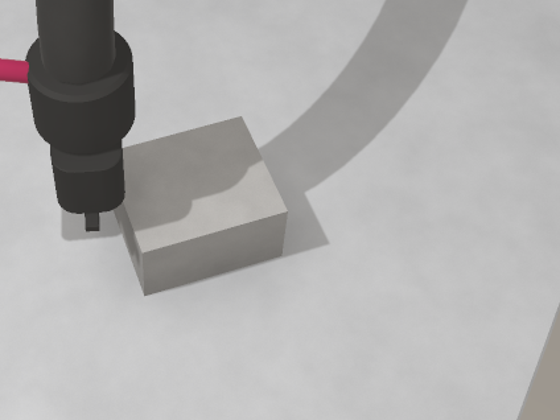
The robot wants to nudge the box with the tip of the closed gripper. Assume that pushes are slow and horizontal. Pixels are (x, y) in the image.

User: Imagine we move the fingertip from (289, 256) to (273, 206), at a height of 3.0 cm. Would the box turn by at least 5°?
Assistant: Yes
